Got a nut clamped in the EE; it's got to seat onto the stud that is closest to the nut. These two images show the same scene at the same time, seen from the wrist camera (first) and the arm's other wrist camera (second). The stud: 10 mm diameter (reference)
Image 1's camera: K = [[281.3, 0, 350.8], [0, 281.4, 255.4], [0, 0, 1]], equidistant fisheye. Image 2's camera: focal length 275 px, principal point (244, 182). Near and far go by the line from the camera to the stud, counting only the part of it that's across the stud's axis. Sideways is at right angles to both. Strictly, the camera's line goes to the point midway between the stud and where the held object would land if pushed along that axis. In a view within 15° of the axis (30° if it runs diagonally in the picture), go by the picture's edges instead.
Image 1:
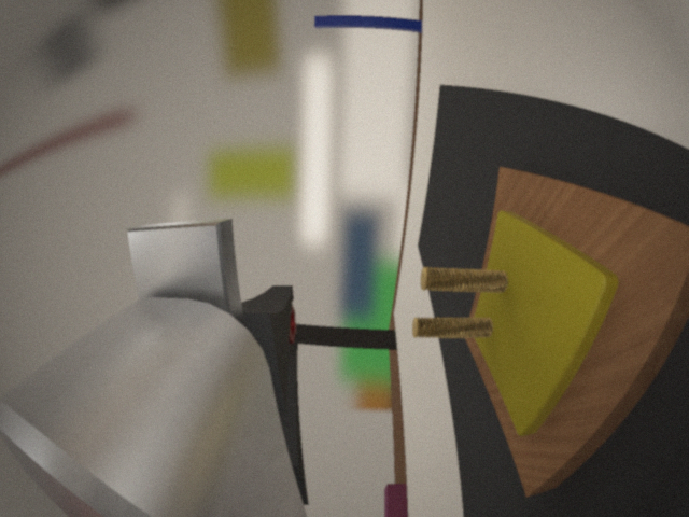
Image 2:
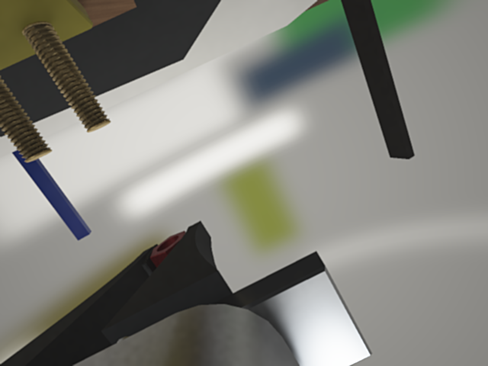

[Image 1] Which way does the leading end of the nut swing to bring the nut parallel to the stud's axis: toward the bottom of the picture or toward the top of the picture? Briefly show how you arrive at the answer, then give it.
Leading end at (292, 323)
10 mm back along its center line: (271, 323)
If it were straight, that would be at (271, 321)
The difference has a component of 1.9 px toward the bottom of the picture
At about 2.21 px/mm, that's 1.9 / 2.21 = 0.9 mm
Its back end leans asin(0.9 / 10) = 5° that way, so its leading end points toward the top of the picture
Final answer: down
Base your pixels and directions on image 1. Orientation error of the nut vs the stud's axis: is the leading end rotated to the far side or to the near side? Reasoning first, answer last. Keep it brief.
If it were straight, the nut would be seen about 103° from end-on
It's seen about 101° from end-on
Its back end leans 103 - 101 = 2° to the near side, so its leading end points to the far side
Final answer: far side
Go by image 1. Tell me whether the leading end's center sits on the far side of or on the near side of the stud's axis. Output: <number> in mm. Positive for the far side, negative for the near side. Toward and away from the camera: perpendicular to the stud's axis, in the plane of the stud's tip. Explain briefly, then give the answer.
Image 1: leading end at (292, 323), stud at (414, 327)
Image 2: leading end at (167, 243), stud at (99, 127)
Let g be the gap along the axis, d the offset away from image 1's camera, and s the offset downward in image 1
s ≈ 1.5 mm
In image 1 it looks 52.4 mm out along the axis: 0.98 g + 0.2 d = 52.4
In image 2 it looks -1.7 mm across the axis (right is positive): 0.78 d + 0.62 s = -1.7
Solving: g = 54.2 mm, d = -3.4 mm
Final answer: -3.4
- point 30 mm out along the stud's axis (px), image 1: (347, 324)
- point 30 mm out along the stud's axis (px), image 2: (140, 192)
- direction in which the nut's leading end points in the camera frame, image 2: [-0.48, -0.85, -0.21]
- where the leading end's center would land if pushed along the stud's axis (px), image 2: (94, 128)
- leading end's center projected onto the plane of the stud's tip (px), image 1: (415, 330)
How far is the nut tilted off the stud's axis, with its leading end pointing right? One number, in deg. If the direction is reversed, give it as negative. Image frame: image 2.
-1
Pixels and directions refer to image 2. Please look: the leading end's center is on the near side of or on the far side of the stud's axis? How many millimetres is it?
near side, 3.2 mm
